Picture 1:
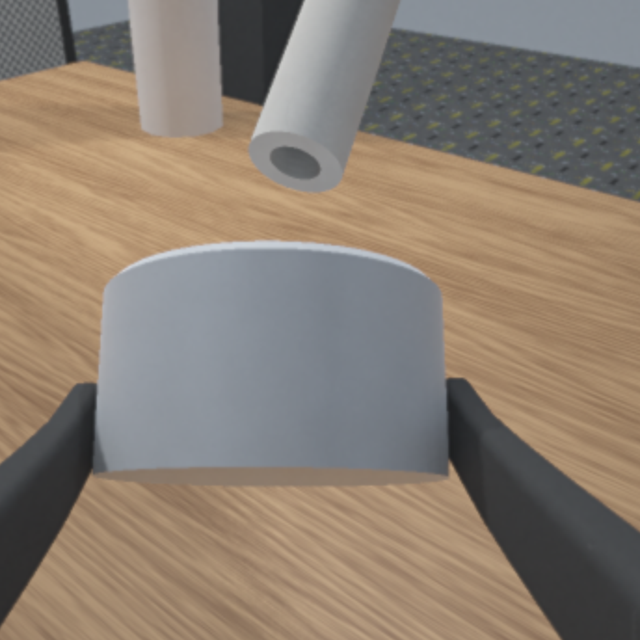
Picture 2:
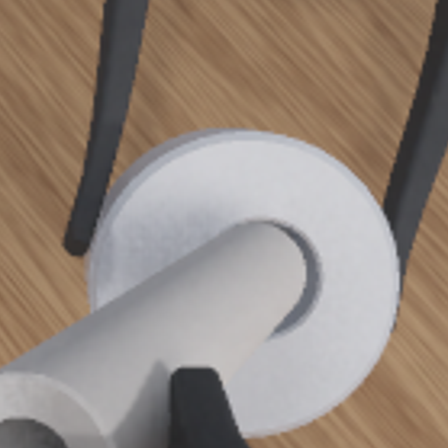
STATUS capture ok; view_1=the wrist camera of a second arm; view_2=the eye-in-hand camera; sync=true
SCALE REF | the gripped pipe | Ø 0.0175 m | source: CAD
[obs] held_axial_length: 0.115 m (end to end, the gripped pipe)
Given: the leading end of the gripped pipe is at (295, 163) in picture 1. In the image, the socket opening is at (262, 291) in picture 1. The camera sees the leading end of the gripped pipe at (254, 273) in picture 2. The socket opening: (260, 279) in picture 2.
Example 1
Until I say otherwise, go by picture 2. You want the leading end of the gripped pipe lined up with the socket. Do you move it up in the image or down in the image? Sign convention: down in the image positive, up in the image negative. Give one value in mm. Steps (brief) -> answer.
Tip at (254, 273), socket at (260, 279)
Gap along the axis ≈ 23.1 mm
Pushed straight in, it lands at (236, 256)
Its miss has a component of 22.3 px up in the image
Scale that way ≈ 5.28 px/mm
Offset = 22.3 / 5.28 = 4.2 mm
Final answer: 4.2
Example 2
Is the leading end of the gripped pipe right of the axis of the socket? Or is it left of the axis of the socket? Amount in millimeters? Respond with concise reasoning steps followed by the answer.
Tip at (254, 273), socket at (260, 279)
Gap along the axis ≈ 23.1 mm
Pushed straight in, it lands at (236, 256)
Its miss has a component of 24.1 px left
Scale that way ≈ 5.34 px/mm
Offset = 24.1 / 5.34 = 4.5 mm
Final answer: 4.5 mm left
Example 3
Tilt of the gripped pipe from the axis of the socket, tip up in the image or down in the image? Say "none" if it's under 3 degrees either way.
none
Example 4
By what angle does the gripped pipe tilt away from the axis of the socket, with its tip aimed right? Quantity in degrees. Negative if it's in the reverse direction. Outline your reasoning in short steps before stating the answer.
Tip at (254, 273)
50 mm back along its center line: (187, 329)
If it were straight, that would be at (307, 323)
The difference has a component of 117.1 px left
At about 7.44 px/mm, that's 117.1 / 7.44 = 15.7 mm
Its rear end leans asin(15.7 / 50) = 18° that way, so its tip points right
Final answer: 18
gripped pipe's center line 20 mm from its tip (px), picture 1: (326, 75)
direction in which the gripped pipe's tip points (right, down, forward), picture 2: [0.29, -0.19, 0.94]
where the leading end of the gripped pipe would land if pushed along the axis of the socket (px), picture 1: (294, 287)
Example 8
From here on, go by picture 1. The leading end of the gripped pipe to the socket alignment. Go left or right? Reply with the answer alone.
left
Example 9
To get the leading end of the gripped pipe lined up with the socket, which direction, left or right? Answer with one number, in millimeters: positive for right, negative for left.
-5.6
